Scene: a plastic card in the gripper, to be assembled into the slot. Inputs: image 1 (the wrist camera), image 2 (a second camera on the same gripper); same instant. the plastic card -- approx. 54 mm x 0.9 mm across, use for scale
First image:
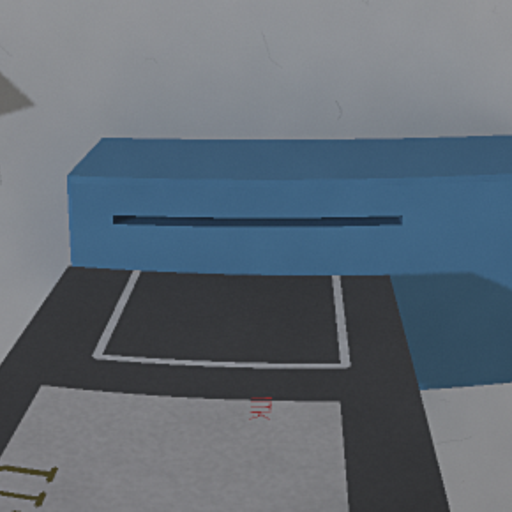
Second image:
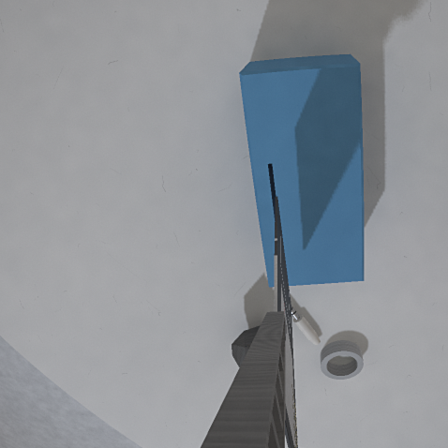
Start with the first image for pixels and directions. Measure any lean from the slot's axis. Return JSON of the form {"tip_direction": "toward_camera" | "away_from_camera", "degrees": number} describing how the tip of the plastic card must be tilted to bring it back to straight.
{"tip_direction": "away_from_camera", "degrees": 3}
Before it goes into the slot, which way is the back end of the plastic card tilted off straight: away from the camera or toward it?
The back end is tilted 3° away from the camera.
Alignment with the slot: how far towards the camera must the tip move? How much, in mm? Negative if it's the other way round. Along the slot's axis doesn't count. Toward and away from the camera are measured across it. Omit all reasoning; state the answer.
3.6
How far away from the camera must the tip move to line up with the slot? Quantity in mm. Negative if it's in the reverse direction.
-3.6
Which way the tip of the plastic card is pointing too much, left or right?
It points too much to the right.
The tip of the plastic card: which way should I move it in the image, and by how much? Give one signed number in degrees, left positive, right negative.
2°
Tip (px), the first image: [226, 276]
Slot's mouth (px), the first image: [257, 222]
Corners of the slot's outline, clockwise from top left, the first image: [115, 215], [399, 215], [399, 224], [115, 224]
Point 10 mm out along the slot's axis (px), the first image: [257, 240]
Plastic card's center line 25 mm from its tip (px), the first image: [211, 349]
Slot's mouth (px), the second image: [276, 221]
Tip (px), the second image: [283, 254]
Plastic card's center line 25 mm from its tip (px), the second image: [284, 294]
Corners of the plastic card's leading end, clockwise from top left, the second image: [275, 199], [278, 199], [290, 301], [288, 301]
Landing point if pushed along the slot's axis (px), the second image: [285, 231]
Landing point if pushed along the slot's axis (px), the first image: [230, 238]
